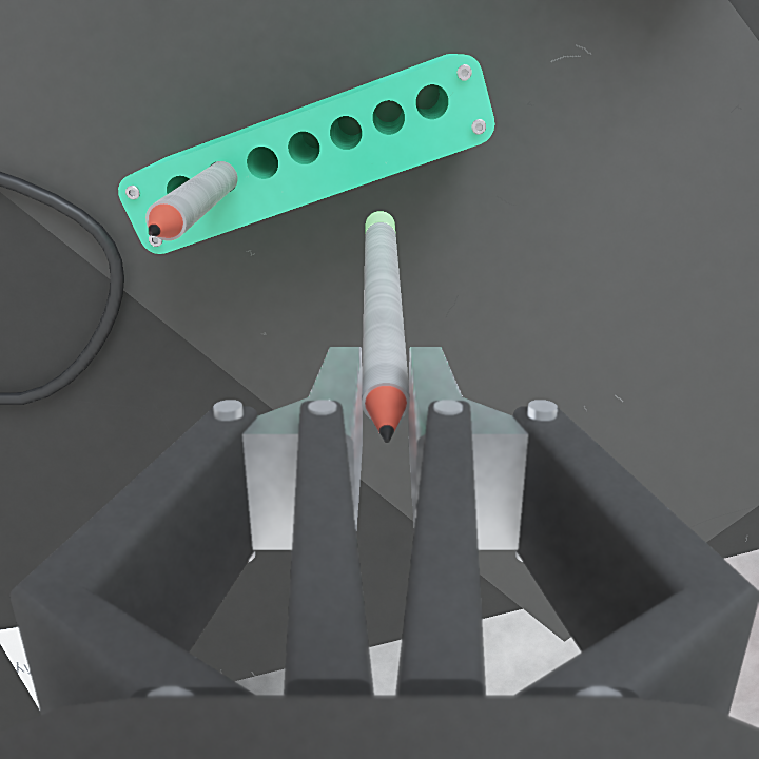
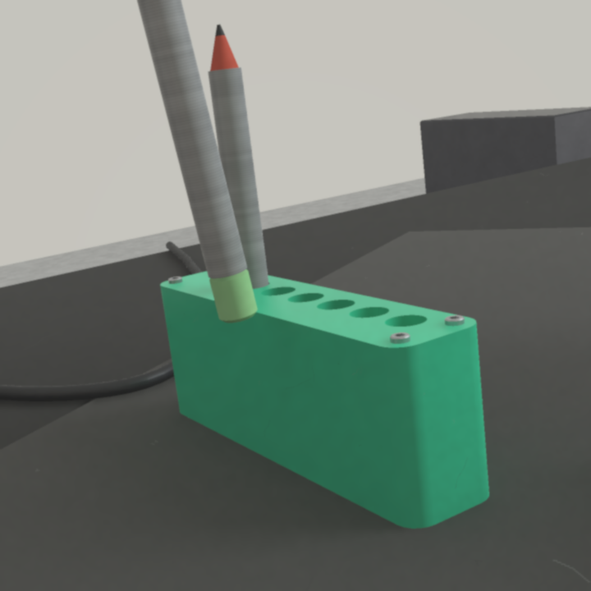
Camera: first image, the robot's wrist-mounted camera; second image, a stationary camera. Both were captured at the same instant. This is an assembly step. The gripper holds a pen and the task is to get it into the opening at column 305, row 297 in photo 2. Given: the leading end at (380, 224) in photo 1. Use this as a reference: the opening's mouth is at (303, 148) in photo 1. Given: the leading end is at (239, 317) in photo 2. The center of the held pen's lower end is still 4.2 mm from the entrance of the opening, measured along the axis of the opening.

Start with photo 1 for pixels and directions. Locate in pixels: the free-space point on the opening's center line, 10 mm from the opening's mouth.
(300, 152)
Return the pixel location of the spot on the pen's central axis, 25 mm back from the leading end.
(381, 251)
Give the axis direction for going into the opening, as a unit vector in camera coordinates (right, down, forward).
[0.00, -0.42, 0.91]
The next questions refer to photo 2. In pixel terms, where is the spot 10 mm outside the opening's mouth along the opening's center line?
(301, 263)
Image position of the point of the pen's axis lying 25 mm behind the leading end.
(215, 223)
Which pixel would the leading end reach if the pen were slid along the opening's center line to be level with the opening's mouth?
(241, 332)
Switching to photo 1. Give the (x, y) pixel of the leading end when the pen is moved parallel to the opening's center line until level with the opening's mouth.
(380, 221)
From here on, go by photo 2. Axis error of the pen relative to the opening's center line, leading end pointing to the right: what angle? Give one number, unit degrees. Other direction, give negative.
6
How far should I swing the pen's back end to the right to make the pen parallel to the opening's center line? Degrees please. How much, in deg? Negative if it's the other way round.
6
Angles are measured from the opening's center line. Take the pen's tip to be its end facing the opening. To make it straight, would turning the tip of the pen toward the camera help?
Yes
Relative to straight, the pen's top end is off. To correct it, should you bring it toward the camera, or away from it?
away
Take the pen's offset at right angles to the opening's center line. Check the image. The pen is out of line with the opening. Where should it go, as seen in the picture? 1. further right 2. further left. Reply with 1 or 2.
1
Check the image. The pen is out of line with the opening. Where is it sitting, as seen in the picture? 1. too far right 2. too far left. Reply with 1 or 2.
2
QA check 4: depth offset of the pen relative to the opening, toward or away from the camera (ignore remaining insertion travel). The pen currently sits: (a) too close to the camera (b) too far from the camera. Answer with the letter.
a
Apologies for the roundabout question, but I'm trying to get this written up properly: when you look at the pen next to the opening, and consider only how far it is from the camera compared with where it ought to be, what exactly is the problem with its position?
It's too close to the camera
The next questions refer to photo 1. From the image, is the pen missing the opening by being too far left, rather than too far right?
No
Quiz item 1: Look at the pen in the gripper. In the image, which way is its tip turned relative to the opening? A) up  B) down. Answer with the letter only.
A
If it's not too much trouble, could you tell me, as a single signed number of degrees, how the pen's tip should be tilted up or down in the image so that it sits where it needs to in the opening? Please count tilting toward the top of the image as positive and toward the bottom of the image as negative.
-6°
